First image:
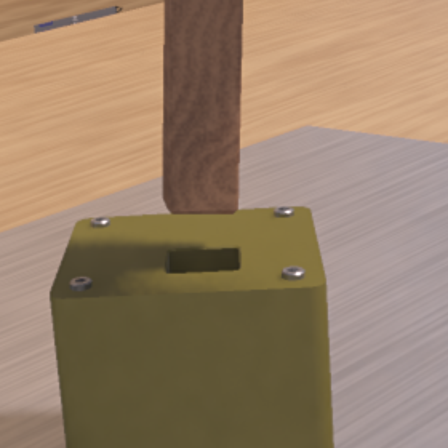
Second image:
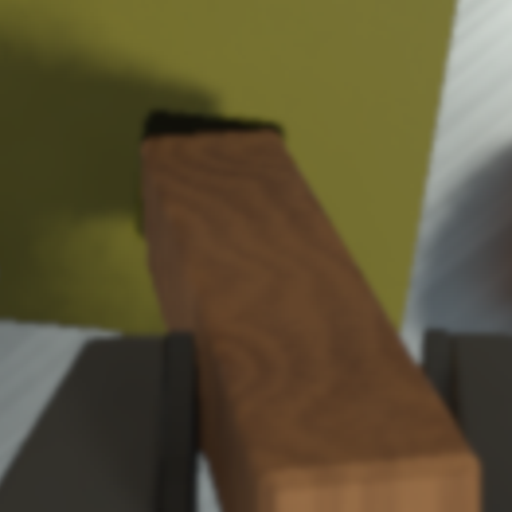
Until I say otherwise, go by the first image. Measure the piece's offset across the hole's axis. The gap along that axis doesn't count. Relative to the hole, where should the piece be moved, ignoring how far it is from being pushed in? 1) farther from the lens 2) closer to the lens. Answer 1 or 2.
2

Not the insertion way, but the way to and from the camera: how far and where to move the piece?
1.8 mm closer to the camera

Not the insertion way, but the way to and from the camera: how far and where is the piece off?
1.8 mm too far from the camera

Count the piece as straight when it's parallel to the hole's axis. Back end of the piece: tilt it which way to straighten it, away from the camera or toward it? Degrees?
Toward the camera, 4°

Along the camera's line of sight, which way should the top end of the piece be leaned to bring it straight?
Toward the camera

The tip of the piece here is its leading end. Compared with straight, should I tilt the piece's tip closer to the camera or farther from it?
Farther from the camera.

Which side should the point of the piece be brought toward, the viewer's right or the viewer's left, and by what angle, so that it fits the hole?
The viewer's right, 5°

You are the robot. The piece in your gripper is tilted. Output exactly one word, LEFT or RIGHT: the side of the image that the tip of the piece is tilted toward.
LEFT

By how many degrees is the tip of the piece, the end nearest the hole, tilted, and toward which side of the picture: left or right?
5° to the left
